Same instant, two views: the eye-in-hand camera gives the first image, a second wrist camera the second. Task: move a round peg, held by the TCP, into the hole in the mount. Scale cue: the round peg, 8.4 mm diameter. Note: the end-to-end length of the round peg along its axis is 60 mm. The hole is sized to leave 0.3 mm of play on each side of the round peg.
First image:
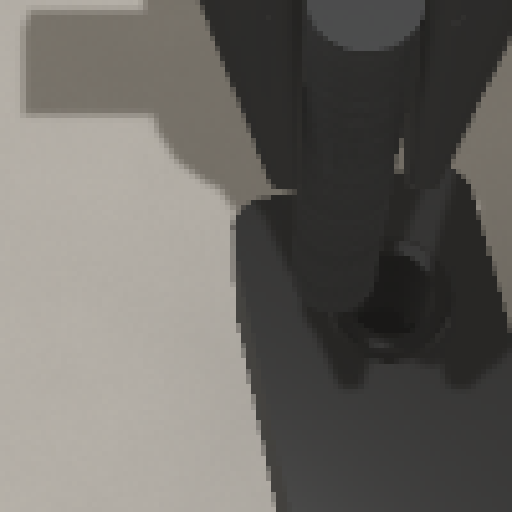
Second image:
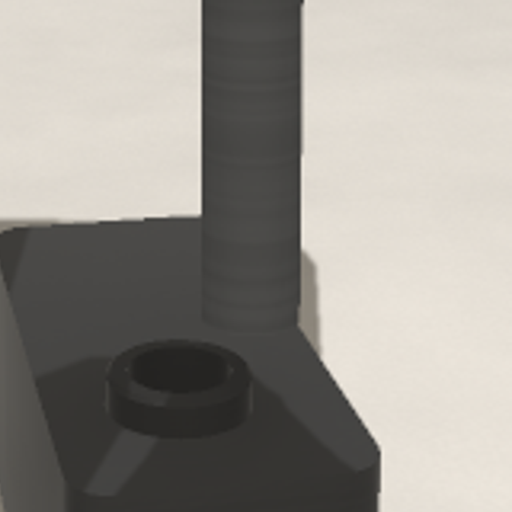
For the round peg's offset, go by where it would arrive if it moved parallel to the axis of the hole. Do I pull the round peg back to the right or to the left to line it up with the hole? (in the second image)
left
